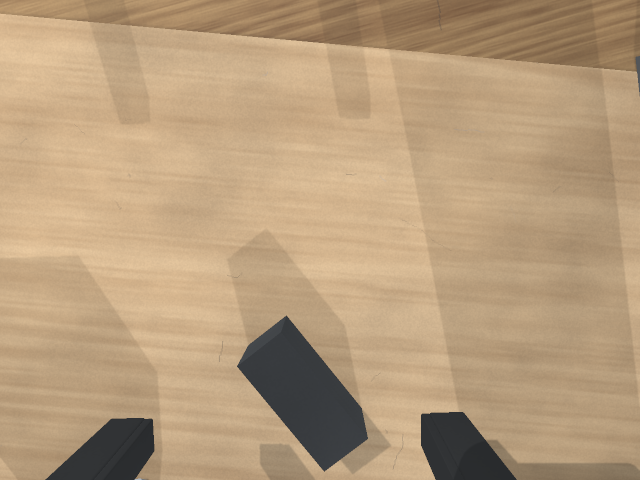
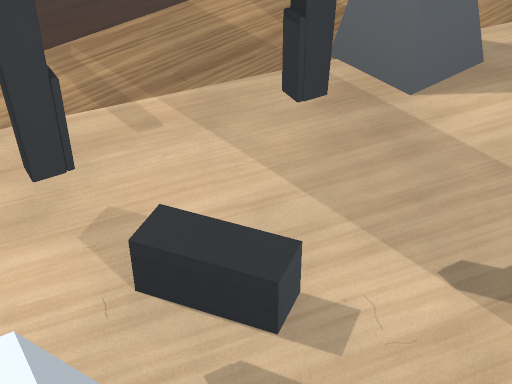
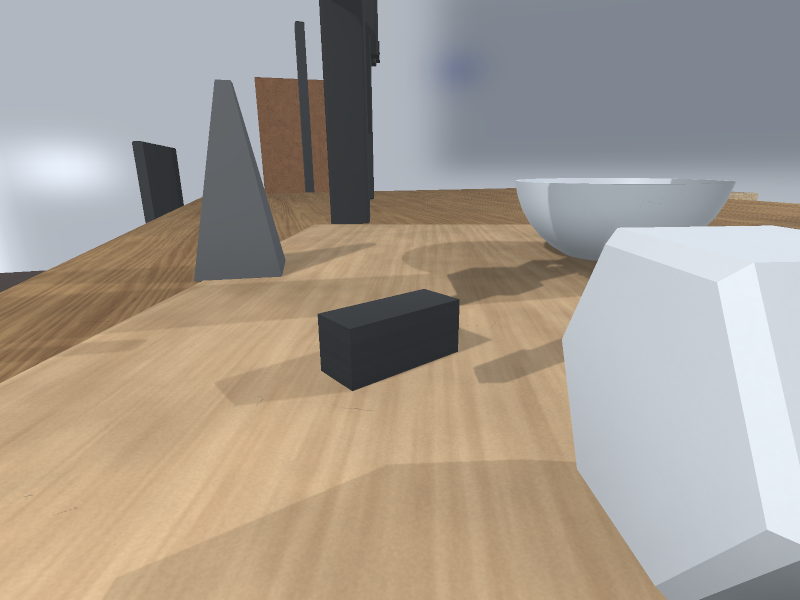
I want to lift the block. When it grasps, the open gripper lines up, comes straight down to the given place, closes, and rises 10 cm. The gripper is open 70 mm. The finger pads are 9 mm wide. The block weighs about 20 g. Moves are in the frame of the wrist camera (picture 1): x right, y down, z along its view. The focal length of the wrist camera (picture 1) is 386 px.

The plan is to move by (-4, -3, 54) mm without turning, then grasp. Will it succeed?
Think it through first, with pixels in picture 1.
Open fingertips: (201, 360) and (374, 357)
Their height above the table: 3 mm
Way in: clear.
The fingers overlap it by 18 mm from their tips.
Width at the pads: 31 mm
Once gripped, the pads press on it head-on.
Weight: about 20 g
Center of mass: (304, 388), 11 mm horizontally from the middle of where it's gripped
The pads can hold that.
Answer: Yes.

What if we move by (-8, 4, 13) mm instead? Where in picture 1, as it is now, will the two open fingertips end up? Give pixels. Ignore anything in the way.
(147, 426) and (382, 422)

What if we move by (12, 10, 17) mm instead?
(218, 438) and (446, 434)
